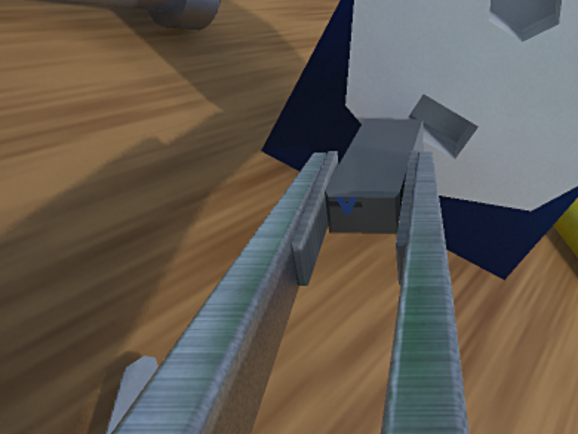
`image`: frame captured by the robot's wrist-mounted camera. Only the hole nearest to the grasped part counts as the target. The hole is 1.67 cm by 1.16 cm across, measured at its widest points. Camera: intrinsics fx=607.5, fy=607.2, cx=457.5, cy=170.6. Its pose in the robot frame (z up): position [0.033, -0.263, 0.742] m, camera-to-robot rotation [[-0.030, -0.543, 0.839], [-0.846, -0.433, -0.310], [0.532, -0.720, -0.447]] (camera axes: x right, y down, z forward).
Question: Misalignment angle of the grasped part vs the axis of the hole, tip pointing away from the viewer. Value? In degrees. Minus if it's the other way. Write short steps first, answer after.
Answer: Tip at (395, 135)
30 mm back along its center line: (374, 186)
If it were straight, that would be at (376, 198)
The difference has a component of 10.8 px toward the viewer
At about 3.92 px/mm, that's 10.8 / 3.92 = 2.8 mm
Its rear end leans asin(2.8 / 30) = 5° that way, so its tip points away from the viewer
=> 5
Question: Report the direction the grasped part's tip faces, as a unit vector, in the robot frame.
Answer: [0.99, -0.15, -0.08]
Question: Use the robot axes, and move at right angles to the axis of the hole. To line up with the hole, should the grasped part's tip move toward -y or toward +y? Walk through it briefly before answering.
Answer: Move to the right ≈ 10.7 mm, along [-0.09, -0.95, 0.31]
Move away from the viewer ≈ -3.4 mm, along [-0.03, -0.31, -0.95]
y: 10.7 × -0.95 + -3.4 × -0.31 = -9.1 mm
=> -y
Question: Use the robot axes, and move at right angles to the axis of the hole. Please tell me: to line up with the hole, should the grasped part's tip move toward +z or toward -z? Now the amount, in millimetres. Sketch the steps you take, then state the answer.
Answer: Move to the right ≈ 10.7 mm, along [-0.09, -0.95, 0.31]
Move away from the viewer ≈ -3.4 mm, along [-0.03, -0.31, -0.95]
z: 10.7 × 0.31 + -3.4 × -0.95 = 6.5 mm
=> 6.5 mm +z
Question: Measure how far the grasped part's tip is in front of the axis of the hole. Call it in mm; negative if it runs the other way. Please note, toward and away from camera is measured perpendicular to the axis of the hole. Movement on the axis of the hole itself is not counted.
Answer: -3.4
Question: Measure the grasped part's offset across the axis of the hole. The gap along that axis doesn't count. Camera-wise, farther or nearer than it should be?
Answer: Farther
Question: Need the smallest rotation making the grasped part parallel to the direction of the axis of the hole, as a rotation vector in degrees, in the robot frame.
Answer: [0, -4, 3]
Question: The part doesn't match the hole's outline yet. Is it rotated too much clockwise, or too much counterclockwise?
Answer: It's rotated too much counterclockwise.
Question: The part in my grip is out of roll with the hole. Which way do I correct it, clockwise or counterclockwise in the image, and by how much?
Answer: Clockwise, by 33°.
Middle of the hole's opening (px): (439, 127)
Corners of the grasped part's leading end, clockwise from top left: (369, 120), (419, 121), (420, 149), (371, 148)
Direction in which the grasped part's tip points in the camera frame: [0.05, -0.42, 0.91]
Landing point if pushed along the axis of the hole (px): (397, 129)
